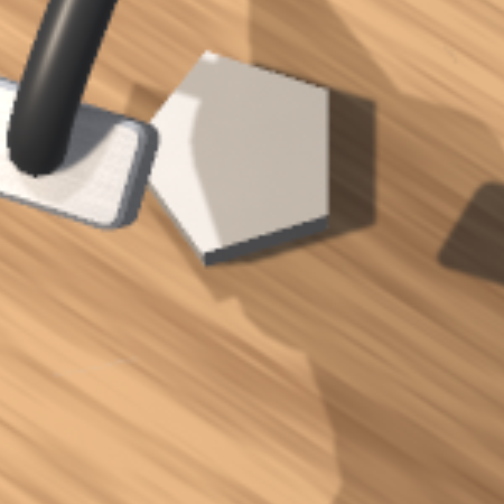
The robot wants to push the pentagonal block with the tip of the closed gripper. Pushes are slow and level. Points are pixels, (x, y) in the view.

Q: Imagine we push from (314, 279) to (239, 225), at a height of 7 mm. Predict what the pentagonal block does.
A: It slides, and turns clockwise by about 20° (seen from above).
